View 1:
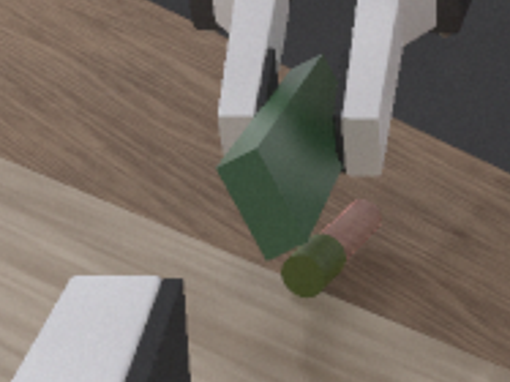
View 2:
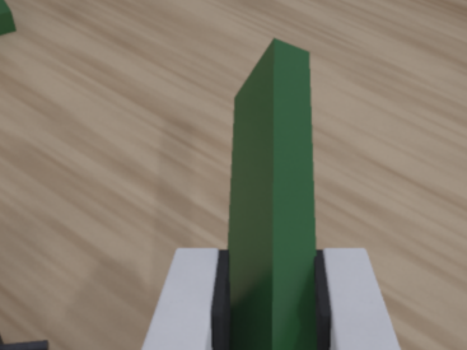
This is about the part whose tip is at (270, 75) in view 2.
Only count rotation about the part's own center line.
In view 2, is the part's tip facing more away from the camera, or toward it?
away

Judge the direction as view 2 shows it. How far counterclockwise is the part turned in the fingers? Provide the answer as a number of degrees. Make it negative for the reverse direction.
-27

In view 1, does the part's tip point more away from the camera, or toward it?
toward
